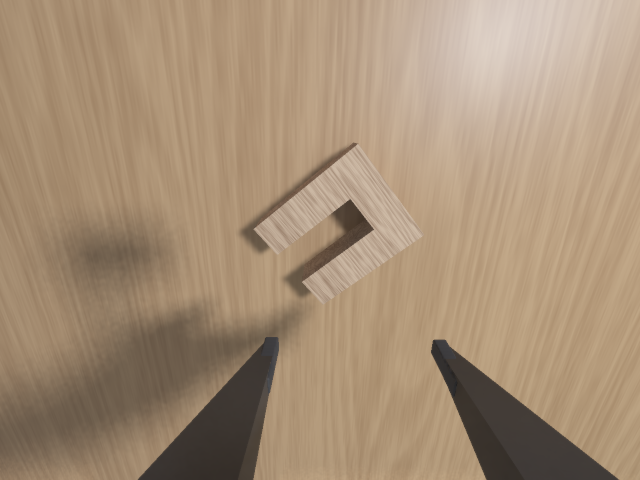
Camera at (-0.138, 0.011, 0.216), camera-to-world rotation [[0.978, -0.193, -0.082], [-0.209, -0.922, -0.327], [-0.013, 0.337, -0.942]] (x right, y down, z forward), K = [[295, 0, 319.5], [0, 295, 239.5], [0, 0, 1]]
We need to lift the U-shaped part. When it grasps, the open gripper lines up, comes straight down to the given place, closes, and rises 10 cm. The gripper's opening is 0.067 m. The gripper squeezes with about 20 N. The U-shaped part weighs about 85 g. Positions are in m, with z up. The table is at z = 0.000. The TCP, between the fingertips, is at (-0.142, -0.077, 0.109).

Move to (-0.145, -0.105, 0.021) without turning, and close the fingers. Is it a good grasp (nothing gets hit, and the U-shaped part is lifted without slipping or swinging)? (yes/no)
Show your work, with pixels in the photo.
Open fingertips: (301, 295) and (390, 296)
Their height above the table: 0.021 m
Way in: clear.
The fingers overlap it by 0.009 m from their tips.
They meet a corner or a slope.
That's too steep for friction to hold.
Answer: no

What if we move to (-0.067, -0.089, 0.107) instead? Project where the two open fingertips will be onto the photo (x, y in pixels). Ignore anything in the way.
(450, 335) and (604, 337)

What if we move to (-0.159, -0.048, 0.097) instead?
(229, 280) and (378, 282)
